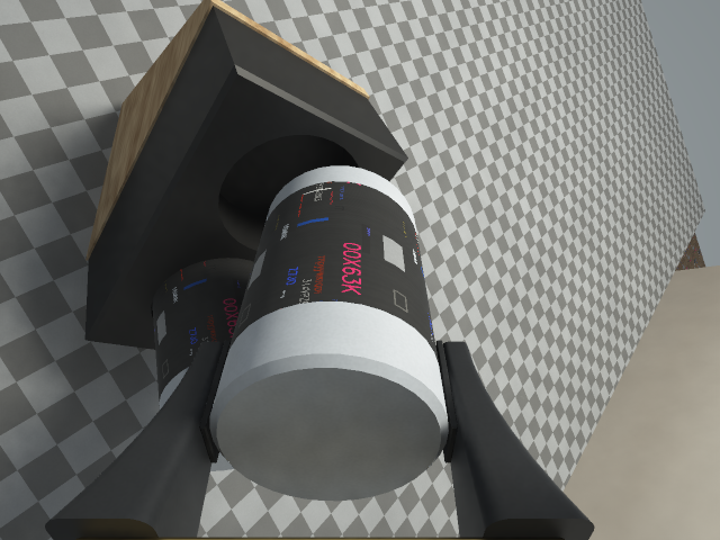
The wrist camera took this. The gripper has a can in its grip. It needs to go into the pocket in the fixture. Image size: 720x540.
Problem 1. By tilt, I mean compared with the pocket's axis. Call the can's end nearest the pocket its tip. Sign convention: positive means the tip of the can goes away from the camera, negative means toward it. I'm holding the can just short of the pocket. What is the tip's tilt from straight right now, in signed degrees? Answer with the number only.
15

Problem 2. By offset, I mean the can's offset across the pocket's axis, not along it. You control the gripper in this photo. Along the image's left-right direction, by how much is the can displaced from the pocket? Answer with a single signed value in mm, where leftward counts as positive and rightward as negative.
-12 mm

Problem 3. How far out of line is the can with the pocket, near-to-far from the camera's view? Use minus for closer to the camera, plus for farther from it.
+7 mm

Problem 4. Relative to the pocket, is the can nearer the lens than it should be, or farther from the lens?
Farther

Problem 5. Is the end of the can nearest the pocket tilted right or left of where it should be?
right

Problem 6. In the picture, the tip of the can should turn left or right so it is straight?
left

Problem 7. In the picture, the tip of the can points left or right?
right
